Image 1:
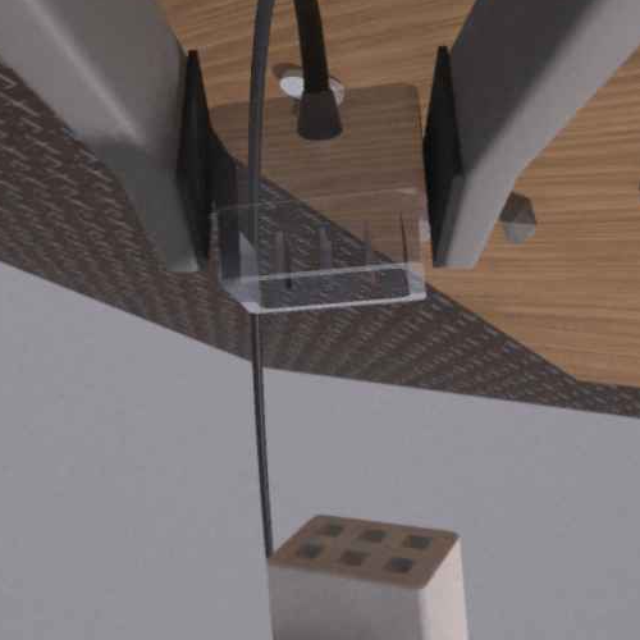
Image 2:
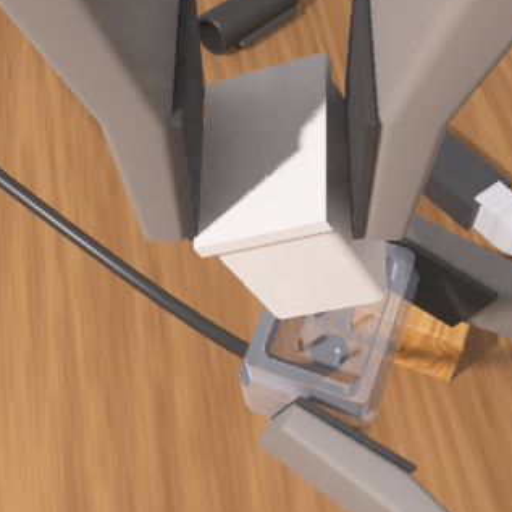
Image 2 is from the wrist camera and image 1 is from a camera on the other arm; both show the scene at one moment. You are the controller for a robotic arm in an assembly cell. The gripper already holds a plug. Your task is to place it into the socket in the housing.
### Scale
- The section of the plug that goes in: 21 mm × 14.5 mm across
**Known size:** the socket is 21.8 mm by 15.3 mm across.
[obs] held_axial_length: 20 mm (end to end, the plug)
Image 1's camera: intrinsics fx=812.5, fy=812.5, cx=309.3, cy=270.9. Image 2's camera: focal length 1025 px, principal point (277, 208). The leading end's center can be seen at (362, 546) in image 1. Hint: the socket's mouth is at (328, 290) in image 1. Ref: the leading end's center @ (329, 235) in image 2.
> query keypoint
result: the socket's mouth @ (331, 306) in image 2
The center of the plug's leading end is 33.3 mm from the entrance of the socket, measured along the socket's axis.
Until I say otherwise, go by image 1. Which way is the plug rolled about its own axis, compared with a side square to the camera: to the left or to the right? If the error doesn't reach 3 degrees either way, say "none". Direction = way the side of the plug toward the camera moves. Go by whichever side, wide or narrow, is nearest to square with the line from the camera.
Left
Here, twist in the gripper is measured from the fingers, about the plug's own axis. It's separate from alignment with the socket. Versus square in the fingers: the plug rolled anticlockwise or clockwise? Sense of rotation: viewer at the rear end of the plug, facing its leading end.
Clockwise
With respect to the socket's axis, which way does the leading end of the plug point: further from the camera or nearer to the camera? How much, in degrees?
Nearer, 24.0 degrees
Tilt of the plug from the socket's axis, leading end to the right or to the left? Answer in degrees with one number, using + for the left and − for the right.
2.4
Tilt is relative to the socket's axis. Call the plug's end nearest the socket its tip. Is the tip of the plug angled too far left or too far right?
Too far left
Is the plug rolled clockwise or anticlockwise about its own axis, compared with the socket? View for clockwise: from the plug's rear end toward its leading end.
Anticlockwise
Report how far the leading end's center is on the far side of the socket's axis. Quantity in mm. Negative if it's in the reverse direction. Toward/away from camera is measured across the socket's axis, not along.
-0.3
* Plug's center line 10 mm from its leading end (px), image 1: (370, 621)
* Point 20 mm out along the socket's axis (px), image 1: (336, 438)
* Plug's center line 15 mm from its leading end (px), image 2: (280, 171)
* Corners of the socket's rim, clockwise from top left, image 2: (308, 230), (400, 259), (356, 387), (260, 354)
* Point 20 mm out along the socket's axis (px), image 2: (334, 257)
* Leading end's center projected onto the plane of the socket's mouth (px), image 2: (326, 321)
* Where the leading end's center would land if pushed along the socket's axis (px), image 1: (347, 288)
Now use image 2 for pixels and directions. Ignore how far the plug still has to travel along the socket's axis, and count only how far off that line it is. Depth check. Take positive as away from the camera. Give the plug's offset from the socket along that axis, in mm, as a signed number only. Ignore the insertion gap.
-2.5
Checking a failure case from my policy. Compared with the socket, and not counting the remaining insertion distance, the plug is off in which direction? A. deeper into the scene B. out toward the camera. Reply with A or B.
B
